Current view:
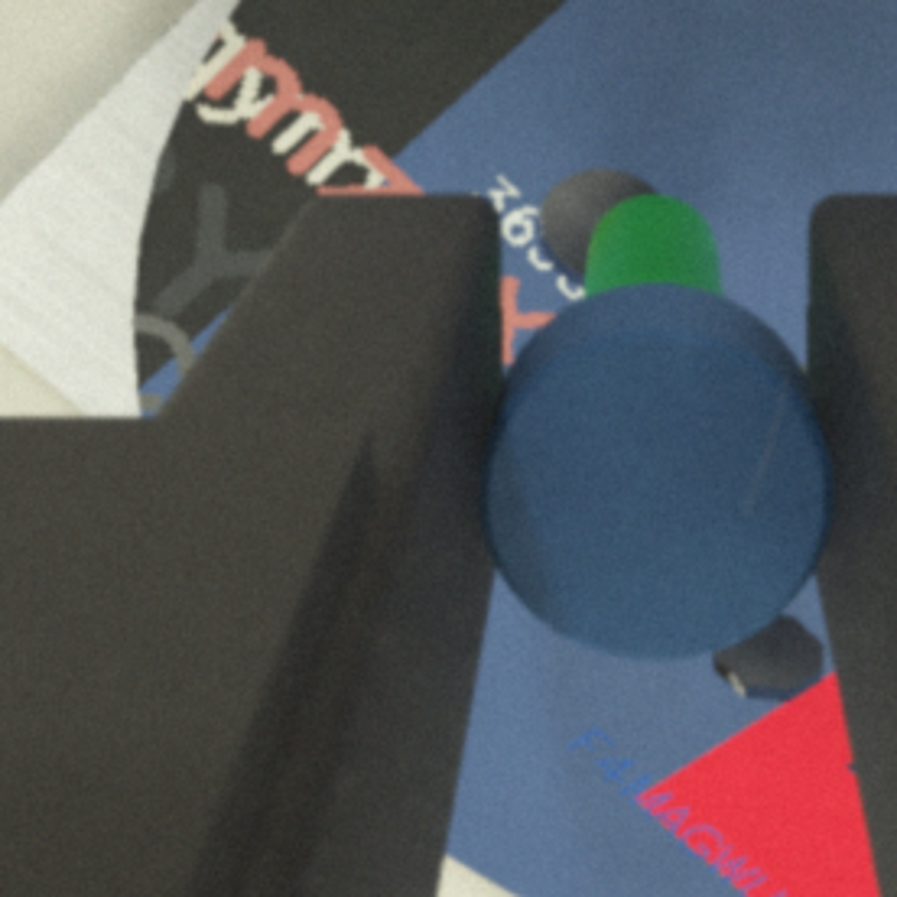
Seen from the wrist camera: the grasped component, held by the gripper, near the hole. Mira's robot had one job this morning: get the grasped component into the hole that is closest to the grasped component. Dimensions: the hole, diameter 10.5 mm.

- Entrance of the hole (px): [607, 233]
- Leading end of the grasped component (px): [653, 257]
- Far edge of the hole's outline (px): [588, 290]
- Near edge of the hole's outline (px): [626, 173]
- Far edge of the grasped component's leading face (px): [634, 317]
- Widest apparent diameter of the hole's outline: 143 px
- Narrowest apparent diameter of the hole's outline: 123 px
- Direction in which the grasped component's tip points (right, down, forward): [0.00, -0.25, 0.97]
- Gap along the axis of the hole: 0.0073 m
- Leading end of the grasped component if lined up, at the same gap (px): [589, 282]
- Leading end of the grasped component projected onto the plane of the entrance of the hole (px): [668, 209]
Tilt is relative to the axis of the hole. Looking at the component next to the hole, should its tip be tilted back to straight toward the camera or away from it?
Its tip should be tilted back toward the camera.
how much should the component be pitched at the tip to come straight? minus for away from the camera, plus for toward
+17°
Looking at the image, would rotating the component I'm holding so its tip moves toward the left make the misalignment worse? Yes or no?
Yes
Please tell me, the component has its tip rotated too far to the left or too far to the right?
Too far to the left.
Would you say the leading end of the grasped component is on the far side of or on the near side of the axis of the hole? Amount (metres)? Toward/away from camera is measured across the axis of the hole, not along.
0.0035 m to the near side
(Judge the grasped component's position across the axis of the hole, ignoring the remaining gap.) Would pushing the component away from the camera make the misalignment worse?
No
